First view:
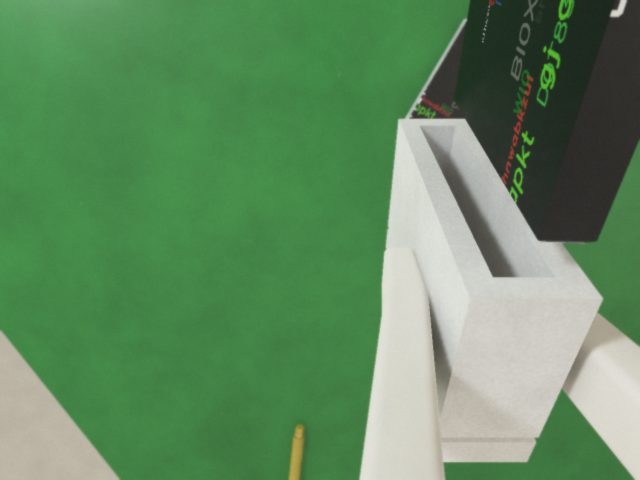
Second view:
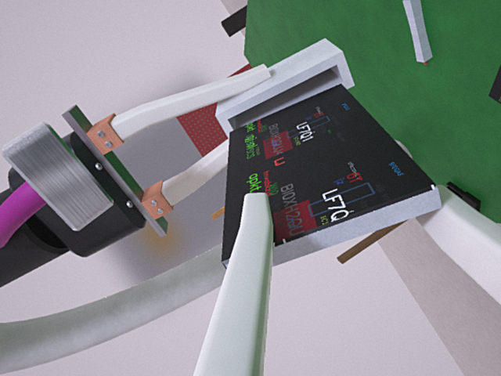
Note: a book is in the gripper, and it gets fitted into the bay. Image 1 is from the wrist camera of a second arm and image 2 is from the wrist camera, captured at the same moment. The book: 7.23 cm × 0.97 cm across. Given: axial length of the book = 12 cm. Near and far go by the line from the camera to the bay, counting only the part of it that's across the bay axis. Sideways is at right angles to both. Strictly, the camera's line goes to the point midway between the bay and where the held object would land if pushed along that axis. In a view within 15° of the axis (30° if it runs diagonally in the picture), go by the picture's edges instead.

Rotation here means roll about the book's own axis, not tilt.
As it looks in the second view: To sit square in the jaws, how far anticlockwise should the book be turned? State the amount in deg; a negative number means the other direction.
-23

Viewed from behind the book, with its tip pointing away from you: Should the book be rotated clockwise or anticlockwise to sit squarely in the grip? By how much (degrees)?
Clockwise, 23 deg

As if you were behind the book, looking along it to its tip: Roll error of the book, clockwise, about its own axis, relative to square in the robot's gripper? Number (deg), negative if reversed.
-23
